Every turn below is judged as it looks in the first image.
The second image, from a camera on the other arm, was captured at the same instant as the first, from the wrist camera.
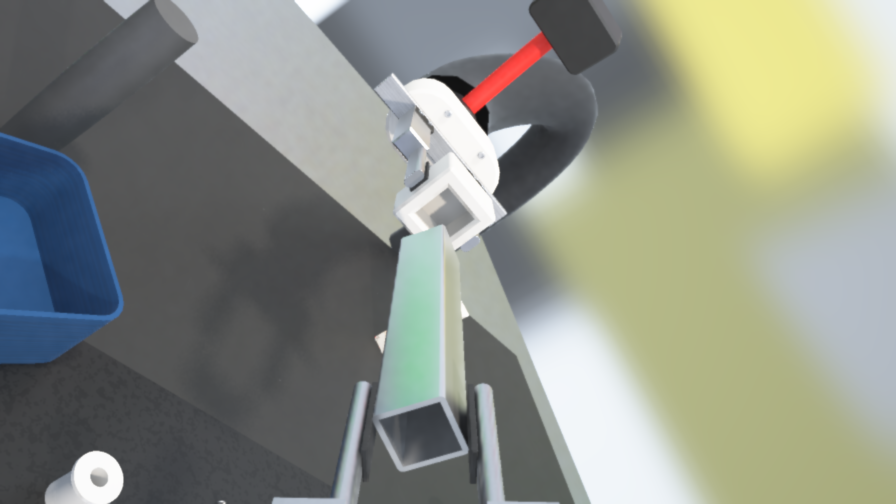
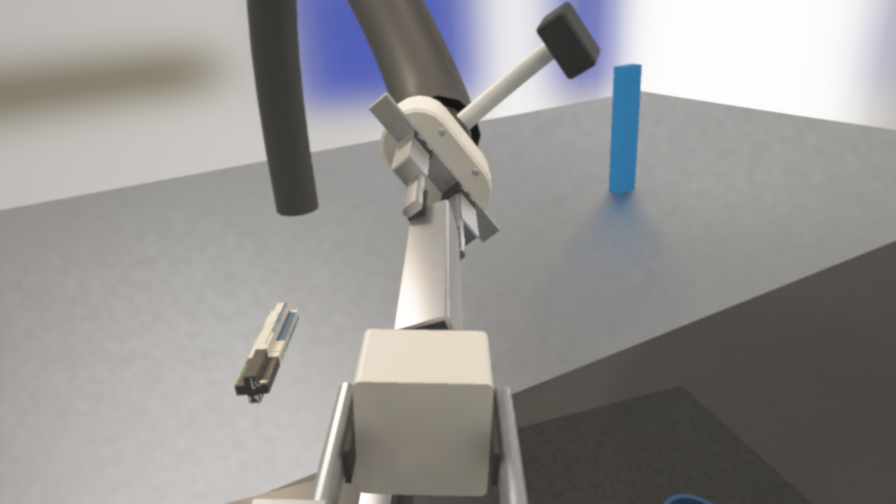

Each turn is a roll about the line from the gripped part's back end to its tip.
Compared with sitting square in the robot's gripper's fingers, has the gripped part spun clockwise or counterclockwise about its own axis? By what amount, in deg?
Counterclockwise, 22°
